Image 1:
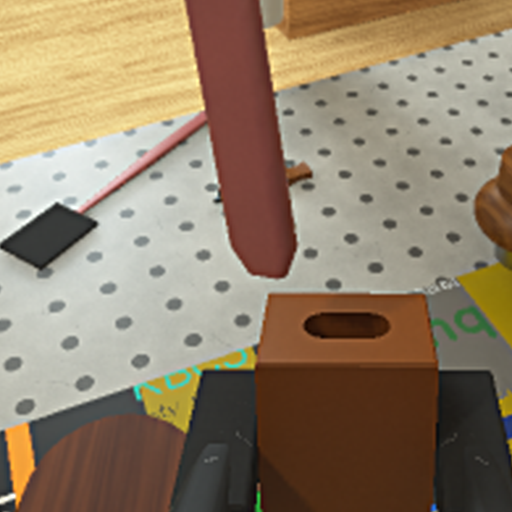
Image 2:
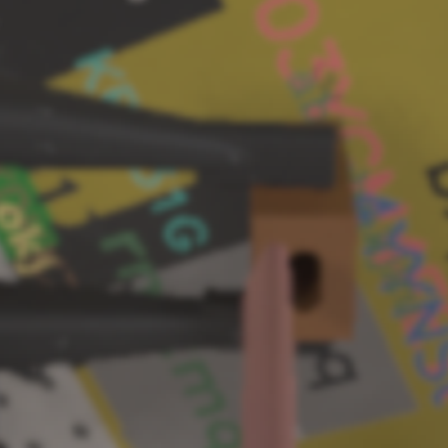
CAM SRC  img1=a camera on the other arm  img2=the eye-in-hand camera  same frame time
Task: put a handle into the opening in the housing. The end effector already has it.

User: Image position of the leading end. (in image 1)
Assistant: (268, 272)

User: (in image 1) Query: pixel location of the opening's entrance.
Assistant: (346, 325)

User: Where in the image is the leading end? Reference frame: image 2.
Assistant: (265, 261)

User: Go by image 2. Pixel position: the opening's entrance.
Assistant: (303, 281)

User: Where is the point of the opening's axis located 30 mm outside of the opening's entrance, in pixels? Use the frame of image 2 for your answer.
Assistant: (310, 373)

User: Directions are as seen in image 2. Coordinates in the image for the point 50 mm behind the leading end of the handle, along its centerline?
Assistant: (268, 397)

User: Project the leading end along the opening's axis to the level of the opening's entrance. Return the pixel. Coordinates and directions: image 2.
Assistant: (265, 229)

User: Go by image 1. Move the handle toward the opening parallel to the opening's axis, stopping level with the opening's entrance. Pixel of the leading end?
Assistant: (270, 352)

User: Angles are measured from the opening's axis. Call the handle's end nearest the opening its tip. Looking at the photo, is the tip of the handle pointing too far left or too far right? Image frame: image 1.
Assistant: It's pointing too far right.

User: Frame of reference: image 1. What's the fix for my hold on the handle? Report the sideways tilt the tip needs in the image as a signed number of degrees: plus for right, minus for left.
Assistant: -7.0°

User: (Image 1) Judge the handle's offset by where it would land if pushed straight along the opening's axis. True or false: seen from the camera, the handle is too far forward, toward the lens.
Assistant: True

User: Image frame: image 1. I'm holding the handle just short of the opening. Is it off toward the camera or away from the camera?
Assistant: It's off toward the camera.

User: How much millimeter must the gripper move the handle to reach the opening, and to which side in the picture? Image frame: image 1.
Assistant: 11 mm to the right

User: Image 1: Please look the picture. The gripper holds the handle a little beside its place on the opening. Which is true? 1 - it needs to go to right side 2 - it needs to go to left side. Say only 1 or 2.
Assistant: 1

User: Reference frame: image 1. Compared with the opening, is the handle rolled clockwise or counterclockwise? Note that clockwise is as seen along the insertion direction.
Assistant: clockwise

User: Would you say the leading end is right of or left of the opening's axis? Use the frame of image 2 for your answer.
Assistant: left

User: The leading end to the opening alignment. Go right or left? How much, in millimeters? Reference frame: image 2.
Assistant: right, 6 mm
